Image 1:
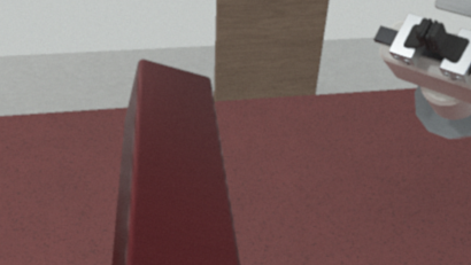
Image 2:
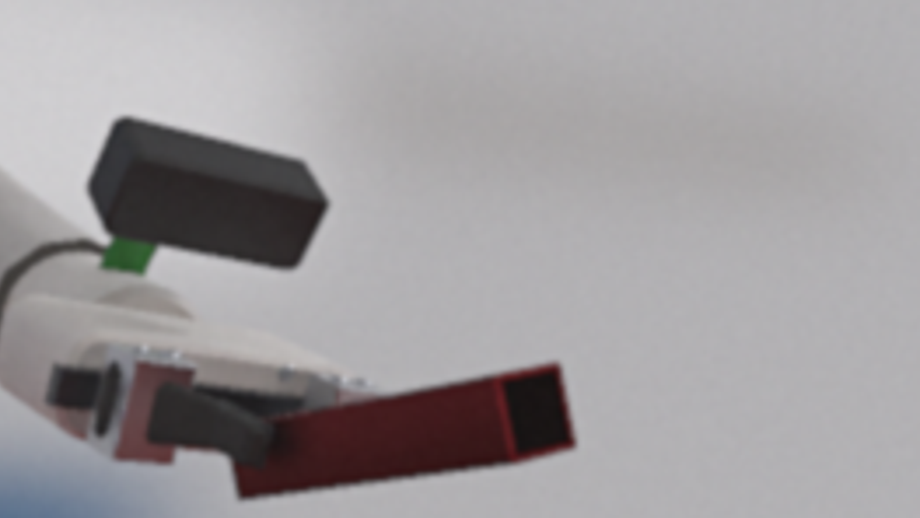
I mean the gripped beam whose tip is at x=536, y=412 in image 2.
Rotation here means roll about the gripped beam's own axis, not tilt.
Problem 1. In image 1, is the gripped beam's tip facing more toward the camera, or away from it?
Away
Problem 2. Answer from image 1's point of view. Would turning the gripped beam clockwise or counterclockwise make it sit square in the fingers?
Counterclockwise
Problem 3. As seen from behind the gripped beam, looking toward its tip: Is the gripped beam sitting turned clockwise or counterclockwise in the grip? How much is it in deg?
Clockwise, 16.5°
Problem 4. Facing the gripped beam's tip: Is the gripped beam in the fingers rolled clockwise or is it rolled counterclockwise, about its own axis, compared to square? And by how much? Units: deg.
Counterclockwise, 16.5°
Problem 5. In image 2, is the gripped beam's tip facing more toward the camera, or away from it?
Toward
